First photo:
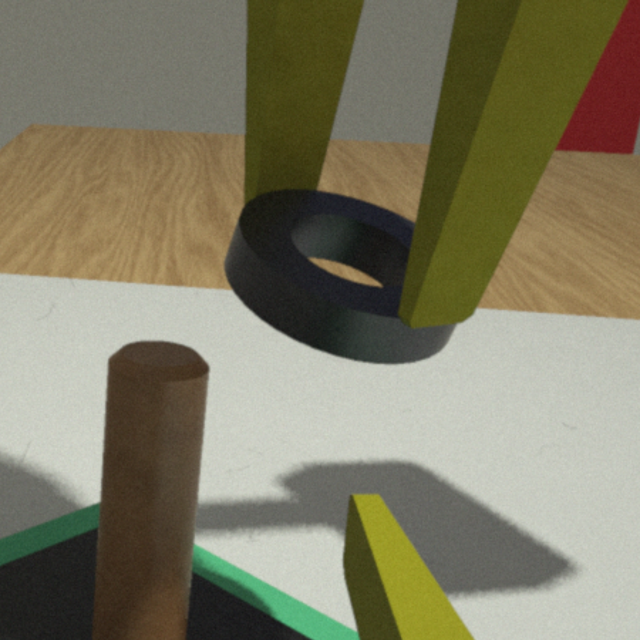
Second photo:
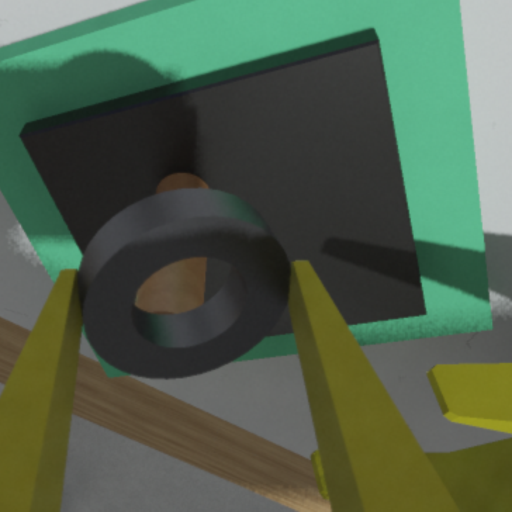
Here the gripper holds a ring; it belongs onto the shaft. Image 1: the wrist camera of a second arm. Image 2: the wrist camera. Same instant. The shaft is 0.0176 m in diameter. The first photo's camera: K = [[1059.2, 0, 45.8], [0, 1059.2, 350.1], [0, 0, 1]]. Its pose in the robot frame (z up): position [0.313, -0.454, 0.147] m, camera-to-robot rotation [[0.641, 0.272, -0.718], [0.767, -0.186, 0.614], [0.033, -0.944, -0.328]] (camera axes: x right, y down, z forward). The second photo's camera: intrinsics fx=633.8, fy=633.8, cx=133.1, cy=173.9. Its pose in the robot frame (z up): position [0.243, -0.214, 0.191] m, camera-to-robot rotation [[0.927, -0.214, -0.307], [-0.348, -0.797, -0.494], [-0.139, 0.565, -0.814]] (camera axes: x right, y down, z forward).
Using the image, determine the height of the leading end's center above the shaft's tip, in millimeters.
9.4

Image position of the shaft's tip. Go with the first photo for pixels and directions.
[159, 352]

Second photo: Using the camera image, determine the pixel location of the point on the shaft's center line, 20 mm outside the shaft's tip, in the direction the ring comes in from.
[155, 414]

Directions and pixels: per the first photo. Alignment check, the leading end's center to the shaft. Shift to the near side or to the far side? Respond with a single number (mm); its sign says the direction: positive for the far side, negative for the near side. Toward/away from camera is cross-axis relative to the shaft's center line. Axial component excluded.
-14.6

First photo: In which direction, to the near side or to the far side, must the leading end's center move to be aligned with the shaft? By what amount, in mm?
14.6 mm to the near side

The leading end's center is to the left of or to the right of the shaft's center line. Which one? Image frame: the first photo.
right

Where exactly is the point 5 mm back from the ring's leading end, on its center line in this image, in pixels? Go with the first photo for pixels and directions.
[345, 270]

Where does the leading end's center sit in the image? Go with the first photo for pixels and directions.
[336, 293]

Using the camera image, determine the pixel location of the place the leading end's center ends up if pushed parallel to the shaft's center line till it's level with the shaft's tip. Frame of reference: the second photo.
[181, 242]

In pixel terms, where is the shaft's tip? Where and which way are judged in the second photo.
[164, 342]

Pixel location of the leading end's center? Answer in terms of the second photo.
[177, 272]

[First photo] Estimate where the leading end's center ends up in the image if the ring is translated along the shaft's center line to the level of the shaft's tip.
[329, 343]

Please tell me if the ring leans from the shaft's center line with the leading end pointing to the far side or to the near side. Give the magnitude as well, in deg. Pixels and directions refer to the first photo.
15.3 degrees to the far side

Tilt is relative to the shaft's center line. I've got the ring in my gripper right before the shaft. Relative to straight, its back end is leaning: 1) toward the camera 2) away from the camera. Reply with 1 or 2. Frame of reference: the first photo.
1

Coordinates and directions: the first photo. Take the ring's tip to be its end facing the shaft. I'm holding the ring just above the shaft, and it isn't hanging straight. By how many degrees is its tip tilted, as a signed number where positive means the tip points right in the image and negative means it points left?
-12.2°

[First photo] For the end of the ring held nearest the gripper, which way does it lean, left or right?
right

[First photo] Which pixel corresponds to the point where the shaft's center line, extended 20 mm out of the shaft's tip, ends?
[167, 239]
